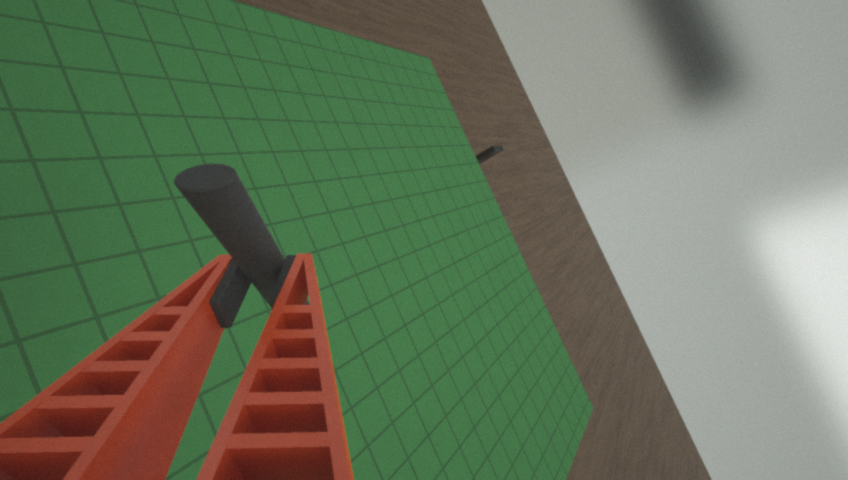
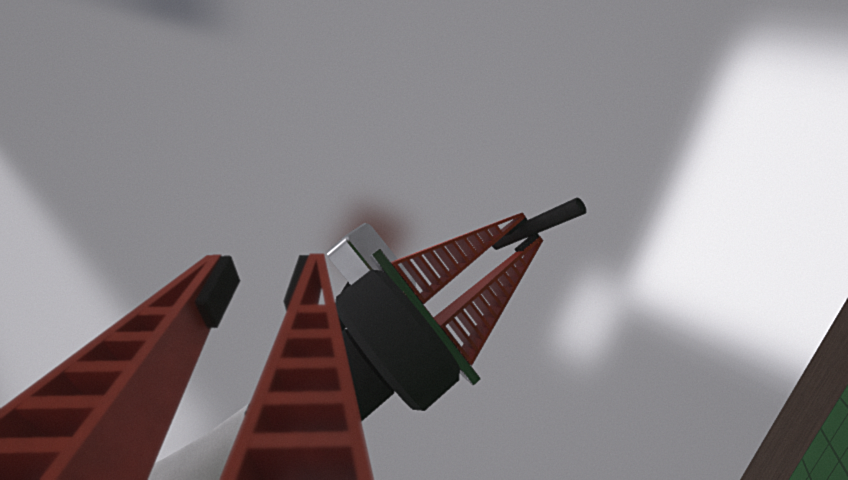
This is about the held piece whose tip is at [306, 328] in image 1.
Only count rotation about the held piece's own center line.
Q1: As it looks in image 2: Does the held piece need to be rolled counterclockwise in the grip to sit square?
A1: yes
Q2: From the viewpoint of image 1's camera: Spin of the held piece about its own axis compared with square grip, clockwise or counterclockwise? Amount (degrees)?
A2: counterclockwise, 8°
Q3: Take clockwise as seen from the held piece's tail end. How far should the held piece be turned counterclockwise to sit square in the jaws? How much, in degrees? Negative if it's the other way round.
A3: -8
